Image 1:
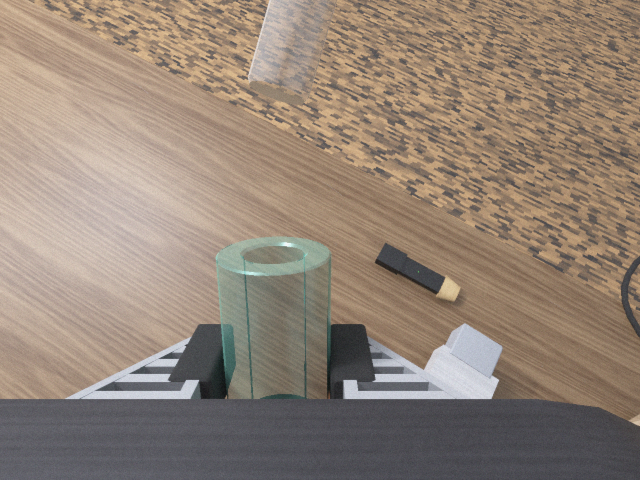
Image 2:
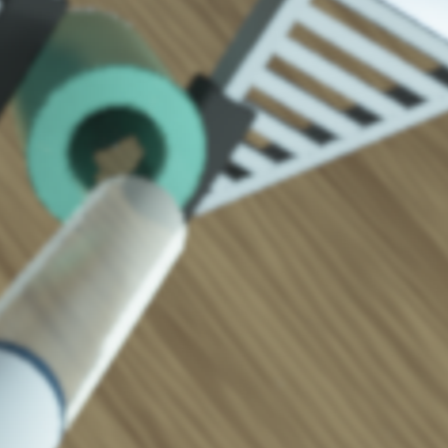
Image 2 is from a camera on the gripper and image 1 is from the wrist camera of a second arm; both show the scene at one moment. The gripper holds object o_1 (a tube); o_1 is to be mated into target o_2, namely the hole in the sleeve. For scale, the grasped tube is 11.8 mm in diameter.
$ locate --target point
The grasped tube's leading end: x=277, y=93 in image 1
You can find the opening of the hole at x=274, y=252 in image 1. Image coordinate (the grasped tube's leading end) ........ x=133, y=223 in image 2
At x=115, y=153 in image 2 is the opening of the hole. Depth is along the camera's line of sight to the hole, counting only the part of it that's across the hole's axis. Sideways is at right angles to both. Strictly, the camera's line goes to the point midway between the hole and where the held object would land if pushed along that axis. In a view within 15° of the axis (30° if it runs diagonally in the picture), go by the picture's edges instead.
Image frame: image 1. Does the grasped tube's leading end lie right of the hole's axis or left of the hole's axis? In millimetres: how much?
Right, 1.6 mm

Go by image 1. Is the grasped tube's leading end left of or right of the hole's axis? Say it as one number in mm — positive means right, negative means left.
+1.6

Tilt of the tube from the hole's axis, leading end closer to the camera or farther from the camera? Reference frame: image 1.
Closer

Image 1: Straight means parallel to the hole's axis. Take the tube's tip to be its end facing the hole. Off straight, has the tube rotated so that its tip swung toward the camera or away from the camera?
Toward the camera

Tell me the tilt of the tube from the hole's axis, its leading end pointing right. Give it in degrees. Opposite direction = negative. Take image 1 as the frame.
-18

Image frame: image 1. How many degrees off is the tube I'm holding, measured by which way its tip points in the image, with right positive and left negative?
-18°

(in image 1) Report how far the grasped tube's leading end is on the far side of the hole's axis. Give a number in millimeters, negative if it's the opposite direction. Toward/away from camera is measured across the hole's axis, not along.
+0.8
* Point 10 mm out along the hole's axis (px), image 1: x=272, y=204
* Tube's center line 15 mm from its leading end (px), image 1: x=299, y=14
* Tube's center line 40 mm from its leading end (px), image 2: x=26, y=366
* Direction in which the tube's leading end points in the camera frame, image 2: [0.39, -0.33, 0.86]
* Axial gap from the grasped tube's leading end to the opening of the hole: 31.1 mm
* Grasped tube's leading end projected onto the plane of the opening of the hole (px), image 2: x=102, y=154
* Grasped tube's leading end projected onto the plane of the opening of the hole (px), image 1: x=281, y=250
